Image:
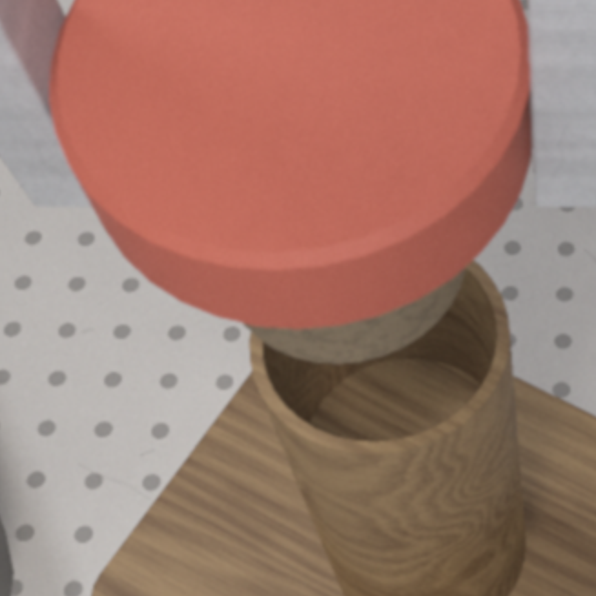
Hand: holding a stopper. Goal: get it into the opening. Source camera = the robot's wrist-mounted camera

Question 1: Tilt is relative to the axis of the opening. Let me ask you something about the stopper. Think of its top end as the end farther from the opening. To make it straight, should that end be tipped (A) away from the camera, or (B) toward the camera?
A
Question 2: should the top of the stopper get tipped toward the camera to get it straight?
no
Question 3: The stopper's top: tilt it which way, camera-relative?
Away from the camera.
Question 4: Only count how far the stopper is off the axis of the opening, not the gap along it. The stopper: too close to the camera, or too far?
Too close
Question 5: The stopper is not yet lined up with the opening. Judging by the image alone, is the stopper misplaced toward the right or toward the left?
Toward the left
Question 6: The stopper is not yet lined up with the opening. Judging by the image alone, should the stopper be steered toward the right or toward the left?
Toward the right
